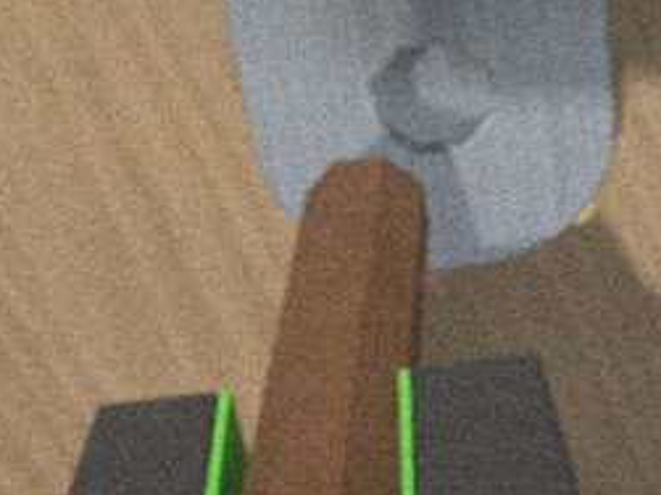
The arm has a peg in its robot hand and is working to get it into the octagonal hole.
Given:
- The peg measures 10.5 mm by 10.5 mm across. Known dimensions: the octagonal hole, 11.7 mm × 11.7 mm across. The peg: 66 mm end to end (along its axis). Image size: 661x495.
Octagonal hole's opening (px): [432, 99]
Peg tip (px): [367, 207]
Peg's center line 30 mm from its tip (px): [333, 460]
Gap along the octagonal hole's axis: 19 mm
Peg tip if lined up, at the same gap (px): [431, 198]
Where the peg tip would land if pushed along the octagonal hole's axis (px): [377, 107]
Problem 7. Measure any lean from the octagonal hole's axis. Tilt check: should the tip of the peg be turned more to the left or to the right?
left
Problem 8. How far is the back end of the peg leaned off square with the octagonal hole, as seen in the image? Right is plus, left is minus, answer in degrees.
-2°
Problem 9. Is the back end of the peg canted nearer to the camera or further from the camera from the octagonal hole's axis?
Further
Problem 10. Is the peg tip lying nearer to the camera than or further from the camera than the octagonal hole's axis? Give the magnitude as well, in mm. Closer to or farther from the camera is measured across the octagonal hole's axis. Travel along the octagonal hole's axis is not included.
Further, 1 mm
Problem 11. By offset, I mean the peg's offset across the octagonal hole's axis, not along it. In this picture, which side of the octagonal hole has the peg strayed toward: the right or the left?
It has strayed toward the left.
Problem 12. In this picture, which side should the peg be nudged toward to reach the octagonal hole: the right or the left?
It should be nudged toward the right.
